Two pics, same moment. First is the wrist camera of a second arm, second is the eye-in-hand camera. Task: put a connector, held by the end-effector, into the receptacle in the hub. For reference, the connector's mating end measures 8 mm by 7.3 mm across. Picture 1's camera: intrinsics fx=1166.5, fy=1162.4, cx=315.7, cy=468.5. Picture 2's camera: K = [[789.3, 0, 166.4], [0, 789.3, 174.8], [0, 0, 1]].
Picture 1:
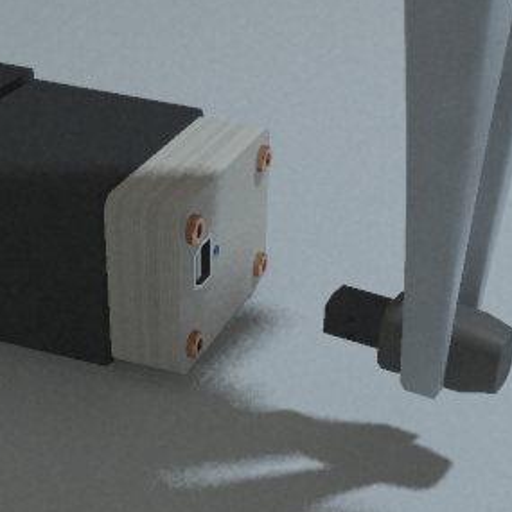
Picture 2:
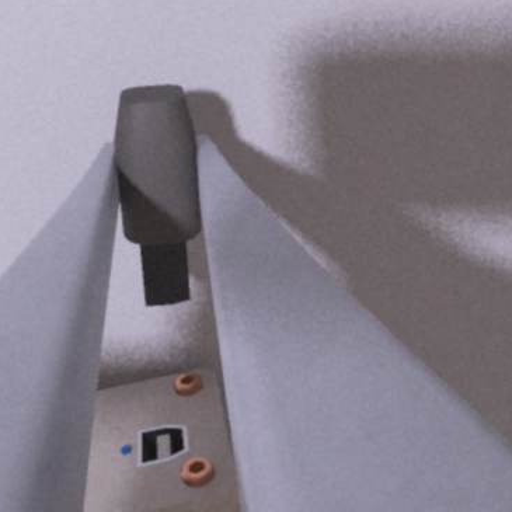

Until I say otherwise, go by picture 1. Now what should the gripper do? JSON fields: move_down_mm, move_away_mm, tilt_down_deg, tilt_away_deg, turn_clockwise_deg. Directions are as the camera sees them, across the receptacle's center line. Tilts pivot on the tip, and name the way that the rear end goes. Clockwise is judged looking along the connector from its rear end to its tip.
{"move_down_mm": -3.6, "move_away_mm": 6.4, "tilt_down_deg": -4, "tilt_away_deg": 8, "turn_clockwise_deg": -2}
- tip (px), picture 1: [331, 311]
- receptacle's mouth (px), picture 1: [202, 263]
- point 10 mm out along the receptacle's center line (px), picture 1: [250, 274]
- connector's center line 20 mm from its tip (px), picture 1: [432, 340]
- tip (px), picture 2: [167, 293]
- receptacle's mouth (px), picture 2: [162, 443]
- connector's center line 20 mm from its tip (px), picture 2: [158, 180]
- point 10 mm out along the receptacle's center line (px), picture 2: [149, 396]
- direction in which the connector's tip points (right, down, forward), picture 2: [0.07, 0.94, 0.34]
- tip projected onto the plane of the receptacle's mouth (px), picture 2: [203, 434]
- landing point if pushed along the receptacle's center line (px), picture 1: [187, 280]

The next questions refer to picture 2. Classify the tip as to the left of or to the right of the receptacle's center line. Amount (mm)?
7 mm right

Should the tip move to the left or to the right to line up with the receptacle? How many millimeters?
7 mm left
